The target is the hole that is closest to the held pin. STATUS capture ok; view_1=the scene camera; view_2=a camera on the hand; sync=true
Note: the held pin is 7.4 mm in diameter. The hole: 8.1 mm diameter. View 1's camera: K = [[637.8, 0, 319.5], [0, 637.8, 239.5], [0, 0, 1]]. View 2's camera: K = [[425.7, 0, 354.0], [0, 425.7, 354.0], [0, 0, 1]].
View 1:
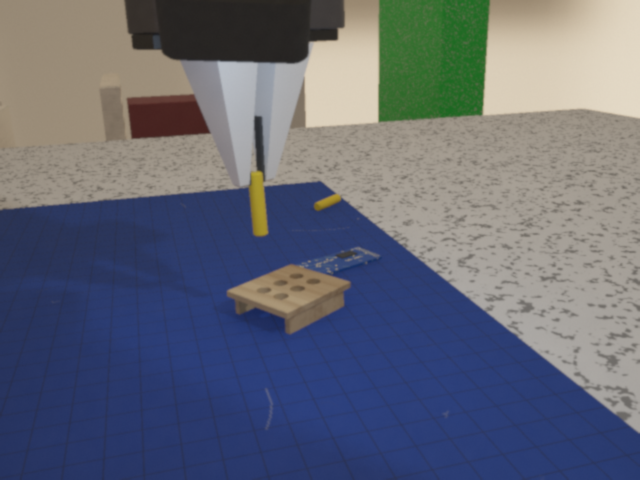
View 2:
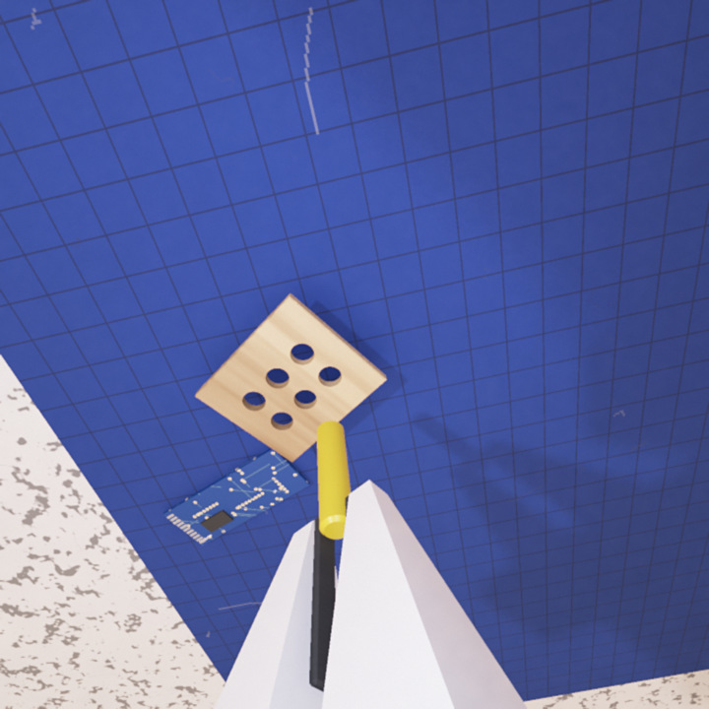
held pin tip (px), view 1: (260, 235)
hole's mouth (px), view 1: (263, 290)
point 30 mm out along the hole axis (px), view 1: (260, 236)
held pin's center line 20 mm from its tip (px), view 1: (257, 196)
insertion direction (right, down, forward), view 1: [0.02, 0.95, 0.32]
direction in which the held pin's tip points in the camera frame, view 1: [0.07, 0.96, 0.27]
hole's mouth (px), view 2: (330, 376)
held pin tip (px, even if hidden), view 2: (330, 429)
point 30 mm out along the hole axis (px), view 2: (330, 430)
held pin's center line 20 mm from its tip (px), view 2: (334, 484)
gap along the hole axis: 31.0 mm
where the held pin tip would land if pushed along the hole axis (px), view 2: (329, 373)
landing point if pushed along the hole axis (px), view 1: (263, 291)
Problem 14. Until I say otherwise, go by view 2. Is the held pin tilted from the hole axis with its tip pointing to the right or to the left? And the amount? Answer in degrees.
2 degrees left
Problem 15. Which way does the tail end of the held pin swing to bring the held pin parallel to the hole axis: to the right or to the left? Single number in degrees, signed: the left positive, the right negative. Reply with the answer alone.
2
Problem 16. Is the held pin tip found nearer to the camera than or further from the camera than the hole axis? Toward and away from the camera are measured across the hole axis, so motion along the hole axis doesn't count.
nearer
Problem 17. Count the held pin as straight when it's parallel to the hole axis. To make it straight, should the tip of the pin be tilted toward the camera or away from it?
The tip should be tilted 3° away from the camera.
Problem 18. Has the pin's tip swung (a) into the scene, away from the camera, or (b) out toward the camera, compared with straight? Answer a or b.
b
